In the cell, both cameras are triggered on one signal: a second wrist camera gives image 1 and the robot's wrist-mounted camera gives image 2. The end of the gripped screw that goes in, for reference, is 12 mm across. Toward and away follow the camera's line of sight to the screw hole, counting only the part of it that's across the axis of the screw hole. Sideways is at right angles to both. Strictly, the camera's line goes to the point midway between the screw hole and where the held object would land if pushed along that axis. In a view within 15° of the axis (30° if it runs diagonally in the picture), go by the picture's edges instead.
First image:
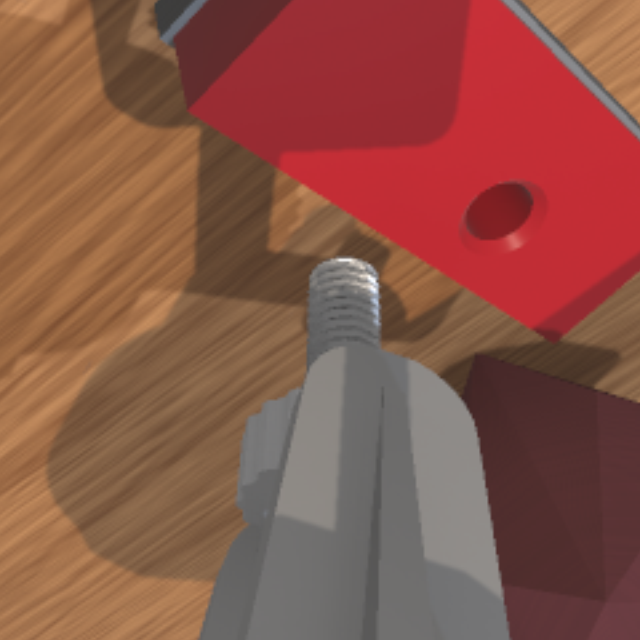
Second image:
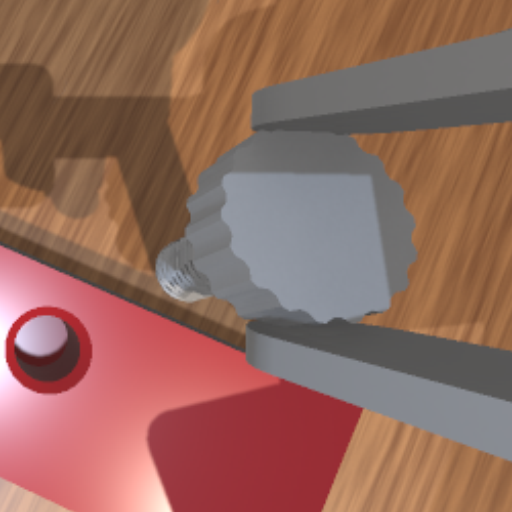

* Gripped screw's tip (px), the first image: (344, 277)
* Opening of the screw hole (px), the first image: (503, 219)
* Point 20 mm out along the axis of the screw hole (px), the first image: (553, 297)
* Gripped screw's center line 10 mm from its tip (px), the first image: (343, 327)
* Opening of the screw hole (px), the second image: (48, 350)
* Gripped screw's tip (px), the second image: (182, 271)
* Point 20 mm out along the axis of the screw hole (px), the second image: (61, 368)
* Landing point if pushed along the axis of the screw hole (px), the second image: (179, 271)
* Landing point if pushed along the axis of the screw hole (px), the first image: (341, 270)
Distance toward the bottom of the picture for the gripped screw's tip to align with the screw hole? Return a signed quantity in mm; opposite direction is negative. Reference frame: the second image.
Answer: 15.5
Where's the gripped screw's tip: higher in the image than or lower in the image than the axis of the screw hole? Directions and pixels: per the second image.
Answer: Higher
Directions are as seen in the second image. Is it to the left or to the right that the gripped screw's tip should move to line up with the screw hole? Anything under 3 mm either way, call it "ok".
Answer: Left
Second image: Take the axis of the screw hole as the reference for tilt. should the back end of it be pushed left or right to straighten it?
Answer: left
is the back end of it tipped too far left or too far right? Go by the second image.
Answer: right
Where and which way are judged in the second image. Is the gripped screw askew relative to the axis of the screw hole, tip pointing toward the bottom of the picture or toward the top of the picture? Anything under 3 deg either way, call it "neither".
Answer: Down
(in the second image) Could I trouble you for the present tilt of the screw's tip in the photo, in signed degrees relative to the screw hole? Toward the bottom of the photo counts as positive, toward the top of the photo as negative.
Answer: +12.5°
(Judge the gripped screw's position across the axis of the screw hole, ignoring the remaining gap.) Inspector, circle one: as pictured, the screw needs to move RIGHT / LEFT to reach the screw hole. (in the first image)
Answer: Right
